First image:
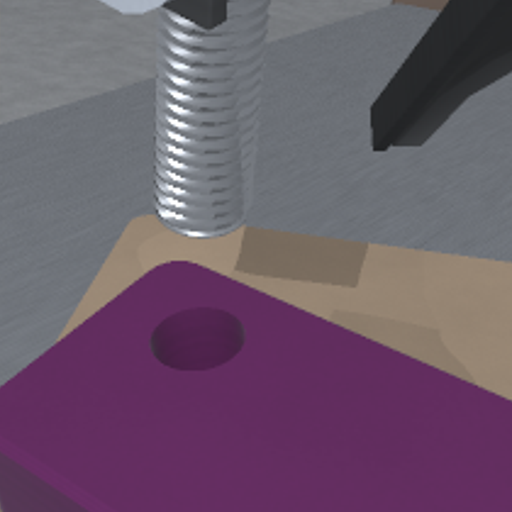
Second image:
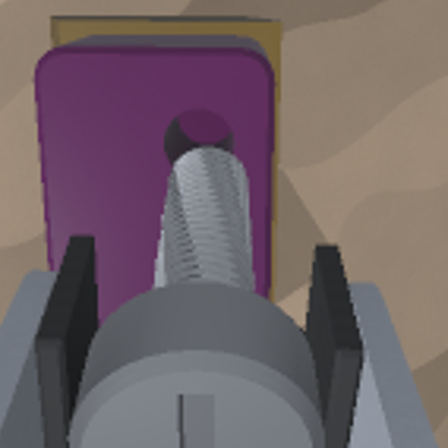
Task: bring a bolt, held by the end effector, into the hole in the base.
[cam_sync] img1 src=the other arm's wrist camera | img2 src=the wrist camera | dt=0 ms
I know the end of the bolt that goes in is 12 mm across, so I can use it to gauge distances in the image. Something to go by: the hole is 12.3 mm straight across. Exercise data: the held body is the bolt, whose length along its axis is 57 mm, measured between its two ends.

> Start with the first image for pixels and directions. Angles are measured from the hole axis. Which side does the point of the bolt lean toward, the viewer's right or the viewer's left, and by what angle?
The viewer's left, 8.9°
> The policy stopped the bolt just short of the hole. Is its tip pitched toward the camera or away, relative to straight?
Its tip is pitched away from the camera.
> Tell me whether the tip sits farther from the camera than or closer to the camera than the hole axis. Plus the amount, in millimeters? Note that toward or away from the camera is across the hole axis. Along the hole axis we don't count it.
Farther, 0.3 mm
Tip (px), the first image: [200, 207]
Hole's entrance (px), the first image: [197, 338]
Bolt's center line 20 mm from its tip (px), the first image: [209, 70]
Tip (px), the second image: [208, 181]
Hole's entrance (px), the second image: [199, 144]
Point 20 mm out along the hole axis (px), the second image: [192, 169]
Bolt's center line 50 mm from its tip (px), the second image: [199, 407]
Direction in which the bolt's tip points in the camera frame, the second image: [-0.03, -0.52, 0.85]
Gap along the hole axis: 19.8 mm
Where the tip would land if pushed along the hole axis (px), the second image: [212, 154]
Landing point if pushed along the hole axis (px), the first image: [219, 333]
